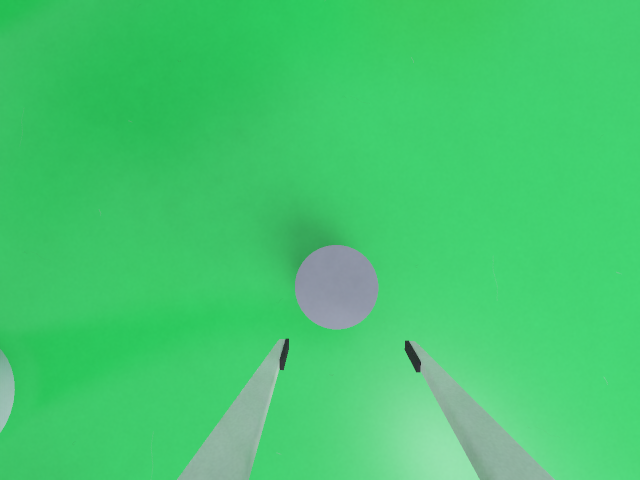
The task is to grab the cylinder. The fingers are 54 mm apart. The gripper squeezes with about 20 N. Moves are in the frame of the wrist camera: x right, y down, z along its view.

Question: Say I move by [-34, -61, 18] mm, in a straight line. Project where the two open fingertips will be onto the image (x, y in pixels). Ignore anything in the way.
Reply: [229, 216] and [330, 217]

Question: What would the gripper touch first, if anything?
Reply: Nothing
